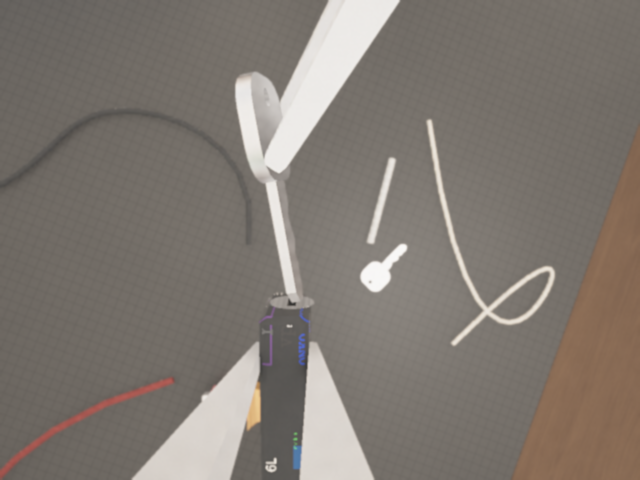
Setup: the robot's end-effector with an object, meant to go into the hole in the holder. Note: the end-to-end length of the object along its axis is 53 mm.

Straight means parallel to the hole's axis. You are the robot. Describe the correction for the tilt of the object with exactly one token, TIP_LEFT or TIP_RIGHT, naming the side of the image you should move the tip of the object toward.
TIP_LEFT
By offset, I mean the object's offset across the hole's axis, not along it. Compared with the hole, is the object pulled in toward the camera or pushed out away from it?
Pulled in
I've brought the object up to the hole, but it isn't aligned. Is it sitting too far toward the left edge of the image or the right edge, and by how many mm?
The right edge, 1.5 mm
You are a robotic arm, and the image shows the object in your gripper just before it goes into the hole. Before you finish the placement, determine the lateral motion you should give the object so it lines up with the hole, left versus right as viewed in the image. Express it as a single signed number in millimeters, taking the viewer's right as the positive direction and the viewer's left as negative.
-1.5 mm
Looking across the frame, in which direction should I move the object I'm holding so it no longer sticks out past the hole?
To the left.
